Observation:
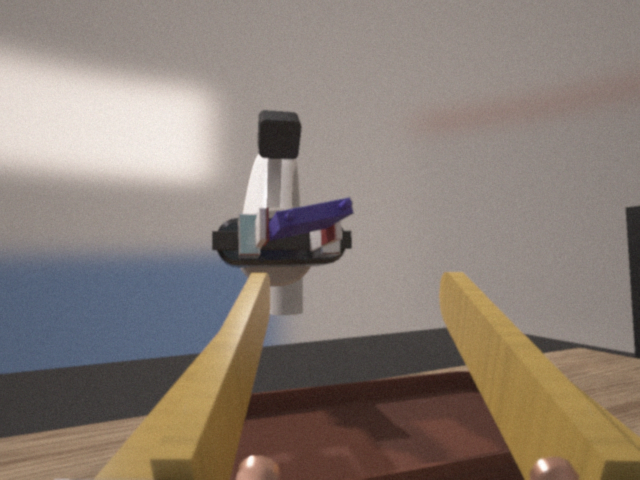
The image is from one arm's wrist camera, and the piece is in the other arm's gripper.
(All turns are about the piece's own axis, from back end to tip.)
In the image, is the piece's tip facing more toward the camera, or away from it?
Toward
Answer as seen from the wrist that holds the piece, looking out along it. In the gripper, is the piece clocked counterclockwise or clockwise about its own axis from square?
Clockwise
